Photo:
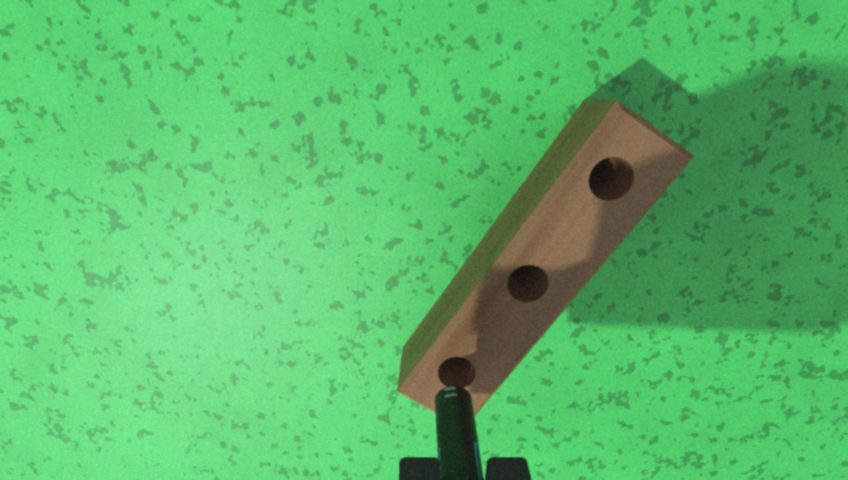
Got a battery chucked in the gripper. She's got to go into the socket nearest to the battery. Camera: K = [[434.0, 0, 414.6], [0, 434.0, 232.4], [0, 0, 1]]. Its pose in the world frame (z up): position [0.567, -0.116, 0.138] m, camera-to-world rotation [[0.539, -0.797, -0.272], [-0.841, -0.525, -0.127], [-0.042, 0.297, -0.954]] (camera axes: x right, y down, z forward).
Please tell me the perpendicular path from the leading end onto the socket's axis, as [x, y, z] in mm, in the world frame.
[2.9, 0.3, 0.0]
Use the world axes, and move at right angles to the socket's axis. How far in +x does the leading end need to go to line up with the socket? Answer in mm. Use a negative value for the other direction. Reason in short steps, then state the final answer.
Move right ≈ 1.6 mm, along [0.61, -0.79, 0.00]
Move away from the camera ≈ -2.5 mm, along [-0.79, -0.61, 0.00]
x: 1.6 × 0.61 + -2.5 × -0.79 = 3.0 mm
=> 3.0
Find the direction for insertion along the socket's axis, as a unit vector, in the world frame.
[0.00, 0.00, -1.00]
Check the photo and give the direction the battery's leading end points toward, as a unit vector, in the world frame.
[0.10, 0.12, -0.99]
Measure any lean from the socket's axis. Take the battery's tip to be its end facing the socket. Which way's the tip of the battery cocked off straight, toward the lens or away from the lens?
Toward
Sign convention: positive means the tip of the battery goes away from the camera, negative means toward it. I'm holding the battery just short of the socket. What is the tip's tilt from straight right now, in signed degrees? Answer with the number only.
-9
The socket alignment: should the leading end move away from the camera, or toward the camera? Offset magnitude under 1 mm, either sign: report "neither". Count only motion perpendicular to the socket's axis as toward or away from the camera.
toward
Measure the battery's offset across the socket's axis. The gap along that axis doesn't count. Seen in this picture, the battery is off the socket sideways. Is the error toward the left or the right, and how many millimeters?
Toward the left, 1.6 mm
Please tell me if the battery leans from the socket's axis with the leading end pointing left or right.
left
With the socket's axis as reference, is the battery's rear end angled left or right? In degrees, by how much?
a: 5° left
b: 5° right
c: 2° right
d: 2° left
c
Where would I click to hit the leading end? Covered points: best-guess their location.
[453, 398]
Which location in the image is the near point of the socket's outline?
[455, 356]
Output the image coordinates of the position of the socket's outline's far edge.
[457, 389]
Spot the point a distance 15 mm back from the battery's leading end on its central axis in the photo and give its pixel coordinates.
[457, 445]
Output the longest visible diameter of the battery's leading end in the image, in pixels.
36
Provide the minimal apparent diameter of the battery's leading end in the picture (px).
26
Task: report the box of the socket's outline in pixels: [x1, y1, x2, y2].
[437, 356, 475, 389]
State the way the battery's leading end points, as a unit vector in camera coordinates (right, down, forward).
[0.00, -0.44, 0.90]
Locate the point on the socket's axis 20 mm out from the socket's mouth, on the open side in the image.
[460, 420]
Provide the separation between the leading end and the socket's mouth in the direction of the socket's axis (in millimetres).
8.3
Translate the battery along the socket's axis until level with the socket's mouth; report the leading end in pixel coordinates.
[451, 380]
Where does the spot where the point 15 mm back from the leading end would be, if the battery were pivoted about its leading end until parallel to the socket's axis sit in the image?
[455, 438]
